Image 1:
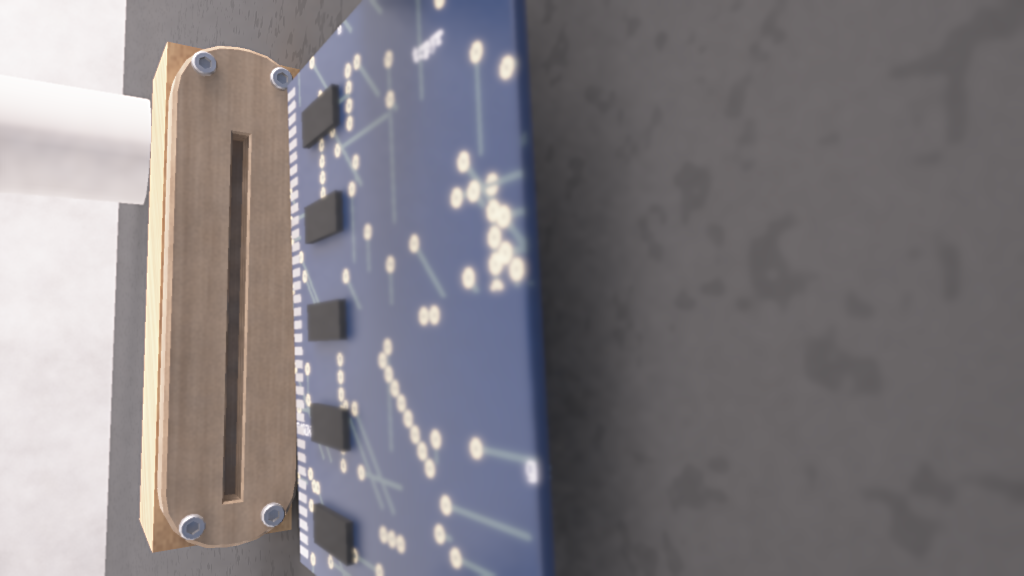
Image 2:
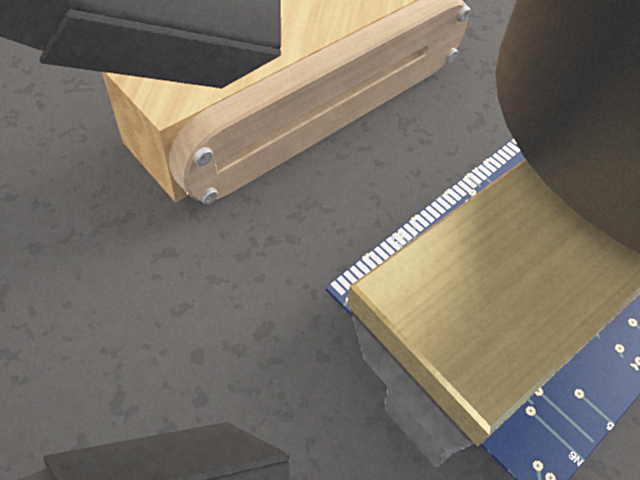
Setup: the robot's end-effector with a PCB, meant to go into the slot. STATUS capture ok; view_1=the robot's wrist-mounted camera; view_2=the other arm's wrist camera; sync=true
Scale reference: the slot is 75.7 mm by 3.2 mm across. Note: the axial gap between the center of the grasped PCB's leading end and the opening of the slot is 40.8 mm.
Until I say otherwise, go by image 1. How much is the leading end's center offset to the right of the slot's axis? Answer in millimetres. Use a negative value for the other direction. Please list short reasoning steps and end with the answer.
Leading end at [298, 318], slot at [237, 314]
Gap along the axis ≈ 40.8 mm
Pushed straight in, it lands at [241, 319]
Its miss has a component of 4.3 px to the right
Scale that way ≈ 5.11 px/mm
Offset = 4.3 / 5.11 = 0.8 mm
Answer: 0.8

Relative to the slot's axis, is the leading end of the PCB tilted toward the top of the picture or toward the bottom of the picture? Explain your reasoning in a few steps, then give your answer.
Leading end at [298, 318]
50 mm back along its center line: [458, 296]
If it were straight, that would be at [452, 314]
The difference has a component of 18.2 px toward the top of the picture
At about 10.55 px/mm, that's 18.2 / 10.55 = 1.7 mm
Its tail end leans asin(1.7 / 50) = 2° that way, so its leading end points toward the bottom of the picture
Answer: Down

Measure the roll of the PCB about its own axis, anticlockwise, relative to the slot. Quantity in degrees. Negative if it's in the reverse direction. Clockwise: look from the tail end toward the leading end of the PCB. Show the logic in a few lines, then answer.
Across its leading end, its midline runs from [292, 96] to [305, 550]
Matched to the slot, that would run from [300, 97] to [296, 551]
So it's rolled about 2° anticlockwise
Answer: 2

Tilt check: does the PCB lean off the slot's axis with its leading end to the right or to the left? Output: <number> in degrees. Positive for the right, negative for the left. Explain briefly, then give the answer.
Leading end at [298, 318]
50 mm back along its center line: [458, 296]
If it were straight, that would be at [452, 314]
The difference has a component of 5.5 px to the right
At about 9.27 px/mm, that's 5.5 / 9.27 = 0.6 mm
Its tail end leans asin(0.6 / 50) = 1° that way, so its leading end points to the left
Answer: -1

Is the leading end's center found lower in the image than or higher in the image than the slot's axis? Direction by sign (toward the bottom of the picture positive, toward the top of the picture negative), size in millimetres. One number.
1.1

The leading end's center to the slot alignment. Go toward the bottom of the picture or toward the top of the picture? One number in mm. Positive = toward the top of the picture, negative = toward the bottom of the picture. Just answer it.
1.1
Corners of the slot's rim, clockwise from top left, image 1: [233, 133], [249, 135], [241, 499], [224, 502]
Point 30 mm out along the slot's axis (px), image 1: [275, 312]
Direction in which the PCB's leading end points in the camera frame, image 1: [-0.56, 0.08, 0.82]
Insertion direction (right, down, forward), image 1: [-0.56, 0.05, 0.83]
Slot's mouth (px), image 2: [331, 104]
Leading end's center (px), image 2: [434, 201]
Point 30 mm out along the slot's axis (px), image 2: [407, 171]
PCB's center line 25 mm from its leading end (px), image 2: [512, 267]
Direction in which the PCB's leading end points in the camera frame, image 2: [-0.67, -0.65, 0.37]
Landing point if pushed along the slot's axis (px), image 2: [327, 108]

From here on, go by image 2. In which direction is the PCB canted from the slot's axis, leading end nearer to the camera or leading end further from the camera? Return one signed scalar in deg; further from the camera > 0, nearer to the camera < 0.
-2

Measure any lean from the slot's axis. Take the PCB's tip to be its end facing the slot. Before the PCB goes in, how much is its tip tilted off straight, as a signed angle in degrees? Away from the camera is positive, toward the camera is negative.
-2°

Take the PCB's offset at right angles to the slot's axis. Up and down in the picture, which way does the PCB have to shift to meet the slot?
Up
